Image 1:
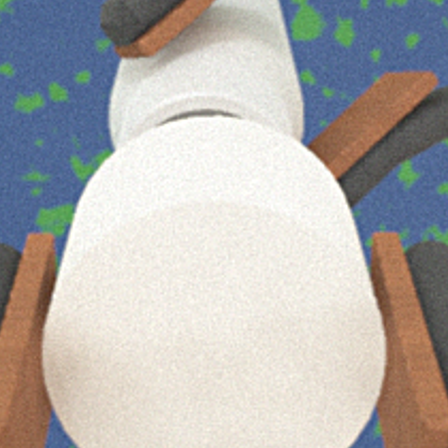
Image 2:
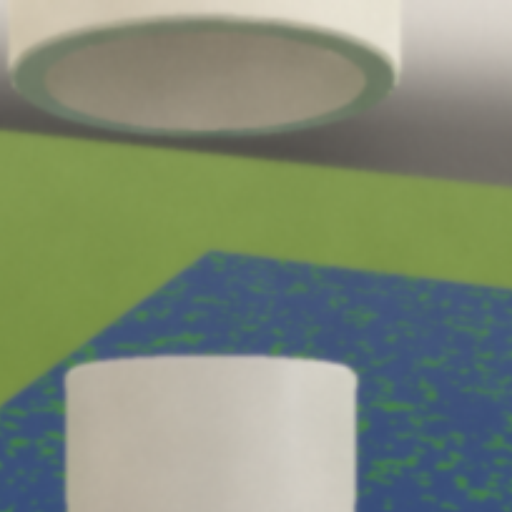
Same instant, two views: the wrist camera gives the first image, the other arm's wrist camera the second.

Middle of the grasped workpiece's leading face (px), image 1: (213, 253)
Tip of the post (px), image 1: (206, 184)
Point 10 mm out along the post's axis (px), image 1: (205, 215)
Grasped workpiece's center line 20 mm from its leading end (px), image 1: (214, 344)
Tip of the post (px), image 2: (210, 372)
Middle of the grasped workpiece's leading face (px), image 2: (204, 86)
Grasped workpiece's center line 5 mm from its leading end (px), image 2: (204, 15)
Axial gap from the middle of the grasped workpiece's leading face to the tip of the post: 20.5 mm
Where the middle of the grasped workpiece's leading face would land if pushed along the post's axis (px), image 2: (204, 371)
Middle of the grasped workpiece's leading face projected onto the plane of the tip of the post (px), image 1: (213, 184)
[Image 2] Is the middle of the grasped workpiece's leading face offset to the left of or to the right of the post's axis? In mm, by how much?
Left, 0.5 mm
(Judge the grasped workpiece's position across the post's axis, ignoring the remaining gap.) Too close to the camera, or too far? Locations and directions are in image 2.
Too close.
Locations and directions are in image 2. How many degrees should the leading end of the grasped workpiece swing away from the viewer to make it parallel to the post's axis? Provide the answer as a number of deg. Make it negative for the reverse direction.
0
